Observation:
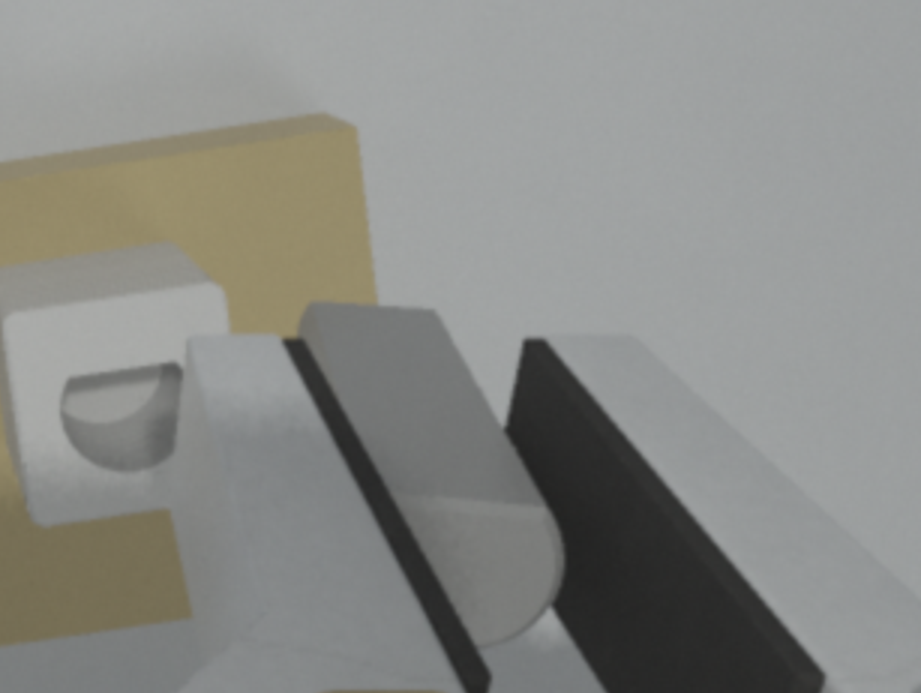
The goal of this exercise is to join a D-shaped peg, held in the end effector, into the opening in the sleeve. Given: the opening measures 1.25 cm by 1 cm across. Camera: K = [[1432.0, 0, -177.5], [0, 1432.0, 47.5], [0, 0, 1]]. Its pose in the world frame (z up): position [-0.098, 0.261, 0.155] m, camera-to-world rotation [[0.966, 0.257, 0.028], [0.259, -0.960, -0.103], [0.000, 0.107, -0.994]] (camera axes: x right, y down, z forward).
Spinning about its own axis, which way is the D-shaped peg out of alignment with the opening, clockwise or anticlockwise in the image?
It's out clockwise.
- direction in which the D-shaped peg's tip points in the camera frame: [0.25, -0.12, 0.96]

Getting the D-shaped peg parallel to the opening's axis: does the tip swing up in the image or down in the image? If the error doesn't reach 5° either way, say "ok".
ok

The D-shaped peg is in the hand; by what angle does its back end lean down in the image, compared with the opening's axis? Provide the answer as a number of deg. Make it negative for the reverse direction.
+1
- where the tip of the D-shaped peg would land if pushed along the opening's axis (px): (318, 299)

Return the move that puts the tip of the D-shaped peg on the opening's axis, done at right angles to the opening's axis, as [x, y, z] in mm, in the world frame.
[-14.1, -14.4, 0.0]

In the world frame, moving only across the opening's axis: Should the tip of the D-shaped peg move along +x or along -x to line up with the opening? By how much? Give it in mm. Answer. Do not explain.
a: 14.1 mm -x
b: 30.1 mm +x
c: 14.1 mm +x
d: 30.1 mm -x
a

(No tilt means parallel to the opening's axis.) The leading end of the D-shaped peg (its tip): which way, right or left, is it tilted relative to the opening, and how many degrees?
Right, 14°

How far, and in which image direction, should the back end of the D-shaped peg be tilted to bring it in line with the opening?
14° to the right

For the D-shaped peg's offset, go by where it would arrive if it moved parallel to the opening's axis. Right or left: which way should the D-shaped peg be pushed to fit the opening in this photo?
It should be pushed to the left.

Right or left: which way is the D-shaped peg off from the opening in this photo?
It's off to the right.
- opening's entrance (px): (127, 407)
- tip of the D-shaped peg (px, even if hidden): (369, 341)
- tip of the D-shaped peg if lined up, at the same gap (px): (158, 460)

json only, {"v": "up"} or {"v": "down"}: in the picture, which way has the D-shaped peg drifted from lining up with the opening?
{"v": "up"}

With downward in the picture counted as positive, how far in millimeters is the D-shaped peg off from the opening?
-10.3 mm

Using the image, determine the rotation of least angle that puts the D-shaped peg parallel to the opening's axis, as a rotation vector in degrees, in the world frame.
[-5, 13, 0]
